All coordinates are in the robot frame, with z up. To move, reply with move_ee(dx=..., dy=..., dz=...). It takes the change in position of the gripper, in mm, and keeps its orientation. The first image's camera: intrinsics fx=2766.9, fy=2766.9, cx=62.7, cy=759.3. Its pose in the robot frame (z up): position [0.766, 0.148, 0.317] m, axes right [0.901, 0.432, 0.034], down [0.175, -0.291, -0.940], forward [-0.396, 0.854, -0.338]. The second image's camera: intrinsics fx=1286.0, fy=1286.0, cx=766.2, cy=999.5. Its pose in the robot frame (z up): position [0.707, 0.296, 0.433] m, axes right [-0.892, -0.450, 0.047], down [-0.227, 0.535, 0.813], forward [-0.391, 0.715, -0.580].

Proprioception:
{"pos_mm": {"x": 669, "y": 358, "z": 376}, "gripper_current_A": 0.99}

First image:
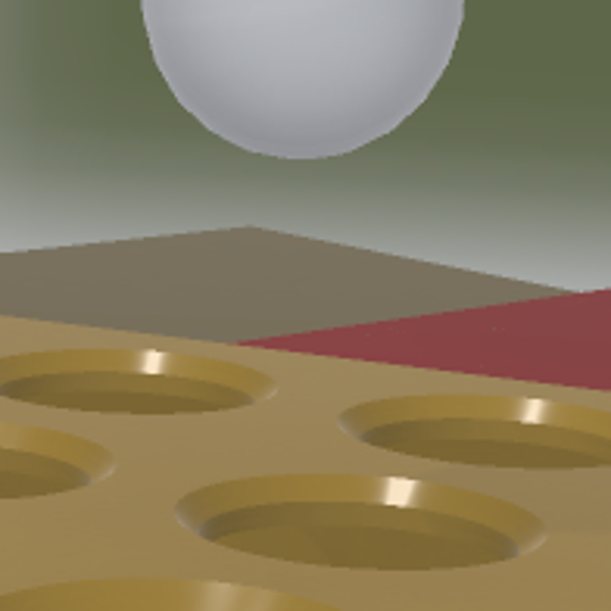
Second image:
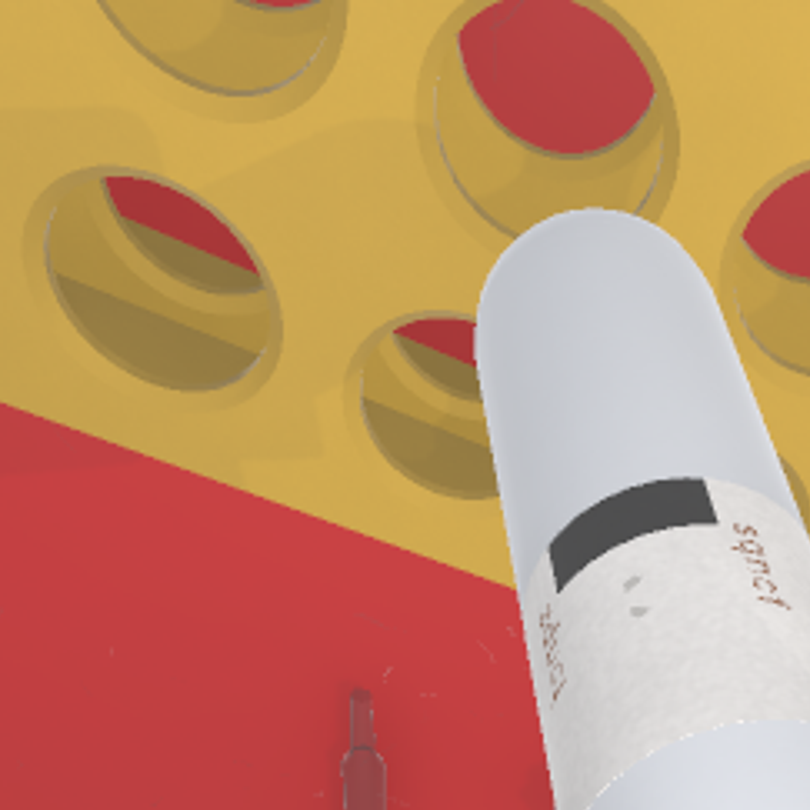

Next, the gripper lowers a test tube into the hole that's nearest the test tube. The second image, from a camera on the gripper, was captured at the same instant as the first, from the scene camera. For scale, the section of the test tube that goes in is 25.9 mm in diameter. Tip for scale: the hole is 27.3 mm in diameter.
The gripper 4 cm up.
move_ee(dx=0, dy=0, dz=40)

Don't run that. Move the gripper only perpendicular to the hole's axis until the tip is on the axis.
move_ee(dx=6, dy=-1, dz=0)

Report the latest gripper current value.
0.99 A
